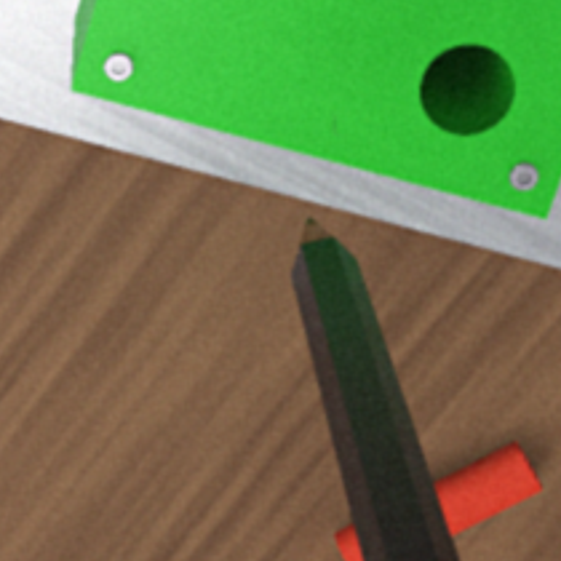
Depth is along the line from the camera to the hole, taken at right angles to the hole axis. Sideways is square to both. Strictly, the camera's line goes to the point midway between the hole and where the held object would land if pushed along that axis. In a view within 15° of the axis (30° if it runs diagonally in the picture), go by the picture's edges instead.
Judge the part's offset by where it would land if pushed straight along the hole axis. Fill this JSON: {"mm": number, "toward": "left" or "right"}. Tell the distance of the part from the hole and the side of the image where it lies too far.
{"mm": 25, "toward": "left"}

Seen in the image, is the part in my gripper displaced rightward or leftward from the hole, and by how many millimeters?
Leftward, 25 mm
